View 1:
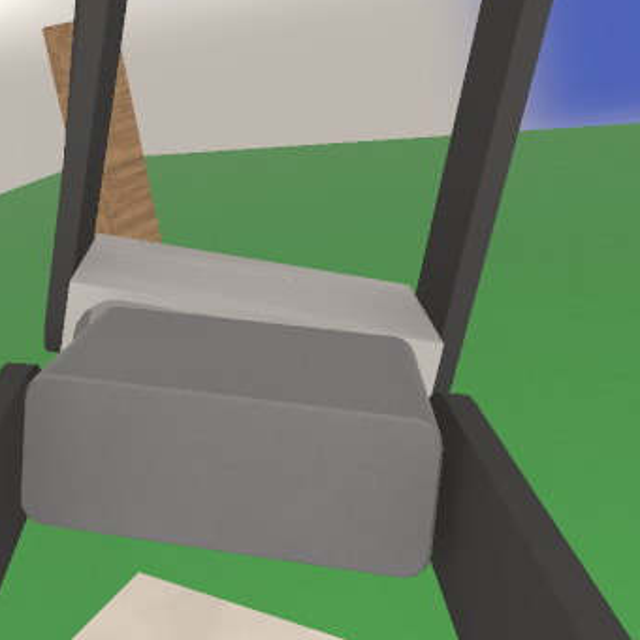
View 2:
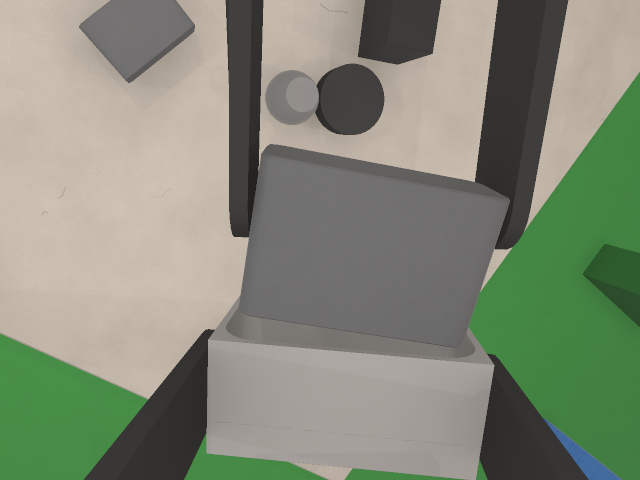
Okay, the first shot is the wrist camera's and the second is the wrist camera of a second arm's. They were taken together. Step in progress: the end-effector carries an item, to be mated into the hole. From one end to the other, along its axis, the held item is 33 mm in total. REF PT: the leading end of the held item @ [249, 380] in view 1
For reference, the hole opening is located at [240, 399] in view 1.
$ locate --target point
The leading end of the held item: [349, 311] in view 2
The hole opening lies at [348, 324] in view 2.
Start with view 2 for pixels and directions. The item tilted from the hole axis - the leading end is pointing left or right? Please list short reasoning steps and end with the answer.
Leading end at [349, 311]
30 mm back along its center line: [379, 183]
If it were straight, that would be at [361, 179]
The difference has a component of 18.6 px right
At about 4.77 px/mm, that's 18.6 / 4.77 = 3.9 mm
Its back end leans asin(3.9 / 30) = 7° that way, so its leading end points left
=> Left
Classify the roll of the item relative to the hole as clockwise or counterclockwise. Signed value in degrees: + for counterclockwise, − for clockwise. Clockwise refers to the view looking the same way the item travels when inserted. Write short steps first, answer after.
Across its leading end, its midline runs from [242, 294] to [452, 328]
Matched to the hole, that would run from [244, 290] to [455, 333]
So it's rolled about 6° counterclockwise
=> 6
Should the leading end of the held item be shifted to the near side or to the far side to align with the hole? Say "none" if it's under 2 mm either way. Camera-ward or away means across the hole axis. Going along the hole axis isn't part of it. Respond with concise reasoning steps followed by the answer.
View 2: leading end at [349, 311], hole at [348, 324]
View 1: leading end at [249, 380], hole at [240, 399]
Let g be the gap along the axis, d the offset away from view 2's camera, and s the offset to the right in view 2
s ≈ 0.0 mm
In view 2 it looks 2.8 mm out along the axis: 0.92 g + 0.38 d = 2.8
In view 1 it looks -2.8 mm out along the axis: 0.46 g + 0.87 d - 0.19 s = -2.8
Solving: g = 5.6 mm, d = -6.2 mm
=> Far side
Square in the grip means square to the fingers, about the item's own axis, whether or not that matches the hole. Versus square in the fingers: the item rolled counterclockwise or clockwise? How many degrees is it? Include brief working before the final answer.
Across its leading end, its midline runs from [242, 294] to [452, 328]
Square in the fingers, that would run from [242, 294] to [452, 327]
So it's rolled about 0°
=> 0°
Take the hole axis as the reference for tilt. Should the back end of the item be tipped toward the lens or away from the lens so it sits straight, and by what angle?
Away from the lens, 5°
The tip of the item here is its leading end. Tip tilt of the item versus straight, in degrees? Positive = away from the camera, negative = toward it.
+5°
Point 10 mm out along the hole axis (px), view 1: [240, 430]
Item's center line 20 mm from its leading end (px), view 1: [234, 431]
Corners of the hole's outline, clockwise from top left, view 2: [245, 296], [453, 313], [483, 360], [218, 337]
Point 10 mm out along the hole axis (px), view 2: [352, 285]
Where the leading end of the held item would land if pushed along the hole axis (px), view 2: [347, 334]
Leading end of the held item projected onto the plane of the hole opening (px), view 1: [248, 364]
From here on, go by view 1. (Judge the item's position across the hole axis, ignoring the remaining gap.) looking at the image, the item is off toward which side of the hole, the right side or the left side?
the right side
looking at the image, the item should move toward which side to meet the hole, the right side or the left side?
the left side
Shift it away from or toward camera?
Away
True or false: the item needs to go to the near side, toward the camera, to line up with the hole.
False
